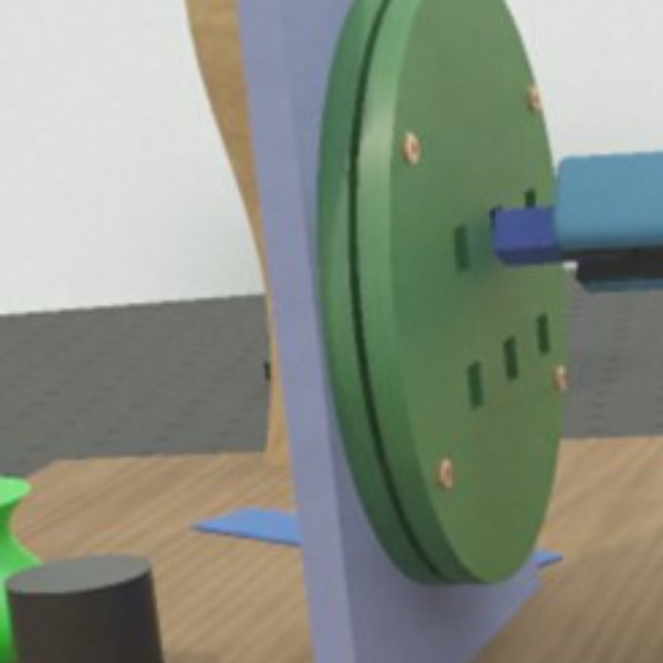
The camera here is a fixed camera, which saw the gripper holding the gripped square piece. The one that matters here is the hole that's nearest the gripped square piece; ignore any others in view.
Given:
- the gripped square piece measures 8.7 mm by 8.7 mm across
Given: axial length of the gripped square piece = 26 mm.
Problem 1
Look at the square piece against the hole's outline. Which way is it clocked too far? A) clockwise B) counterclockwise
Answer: A
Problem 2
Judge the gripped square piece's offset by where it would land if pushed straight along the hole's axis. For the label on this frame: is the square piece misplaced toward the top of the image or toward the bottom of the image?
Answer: Bottom
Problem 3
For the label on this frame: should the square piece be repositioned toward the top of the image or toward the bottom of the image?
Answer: Top
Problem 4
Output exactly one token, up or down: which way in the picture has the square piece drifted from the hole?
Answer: down
